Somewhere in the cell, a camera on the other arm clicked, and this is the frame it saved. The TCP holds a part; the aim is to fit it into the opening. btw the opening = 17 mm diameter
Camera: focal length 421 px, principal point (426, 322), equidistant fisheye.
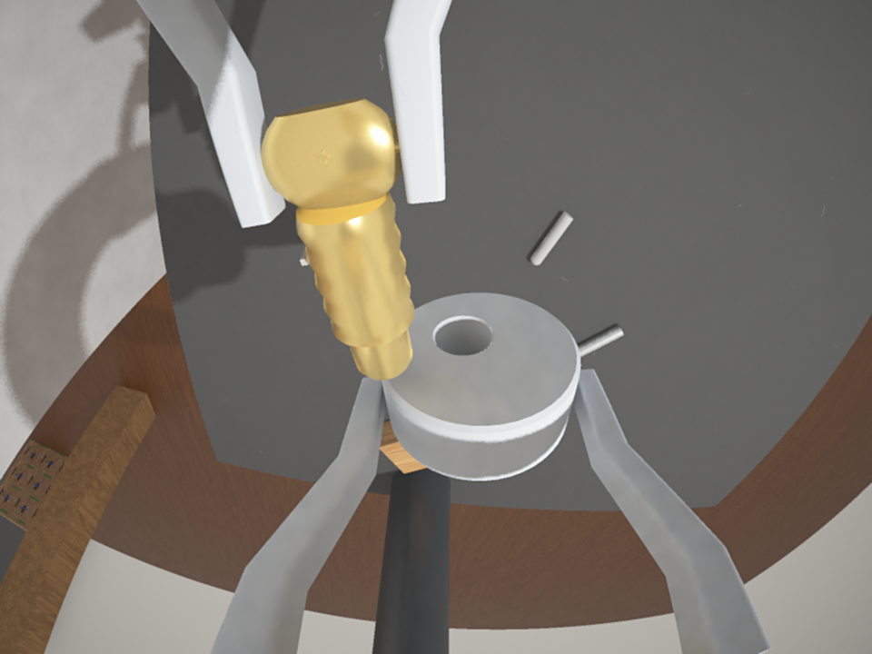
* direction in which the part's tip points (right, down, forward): [0.12, 0.73, 0.67]
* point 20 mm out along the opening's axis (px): (462, 277)
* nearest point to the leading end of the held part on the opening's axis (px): (463, 318)
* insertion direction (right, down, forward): [0.07, 0.78, 0.62]
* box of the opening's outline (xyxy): [434, 317, 492, 354]
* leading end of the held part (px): (385, 360)

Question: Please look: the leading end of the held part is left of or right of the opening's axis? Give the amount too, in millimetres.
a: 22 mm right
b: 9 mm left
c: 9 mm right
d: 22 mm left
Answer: d

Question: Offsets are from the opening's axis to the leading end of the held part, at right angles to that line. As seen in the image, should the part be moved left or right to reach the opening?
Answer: Right
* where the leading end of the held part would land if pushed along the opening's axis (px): (388, 377)

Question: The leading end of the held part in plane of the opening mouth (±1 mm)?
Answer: no
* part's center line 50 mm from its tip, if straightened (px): (353, 171)

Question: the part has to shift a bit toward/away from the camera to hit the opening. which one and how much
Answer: away, 15 mm

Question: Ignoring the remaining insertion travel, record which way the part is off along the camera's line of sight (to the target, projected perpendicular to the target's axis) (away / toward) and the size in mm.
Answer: Toward, 15 mm

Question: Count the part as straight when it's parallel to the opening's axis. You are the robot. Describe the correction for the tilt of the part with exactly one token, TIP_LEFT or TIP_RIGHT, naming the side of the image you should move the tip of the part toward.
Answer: TIP_LEFT
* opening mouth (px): (463, 334)

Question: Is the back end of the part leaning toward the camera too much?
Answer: Yes

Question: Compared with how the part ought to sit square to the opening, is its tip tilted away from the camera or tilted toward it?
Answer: Away from the camera
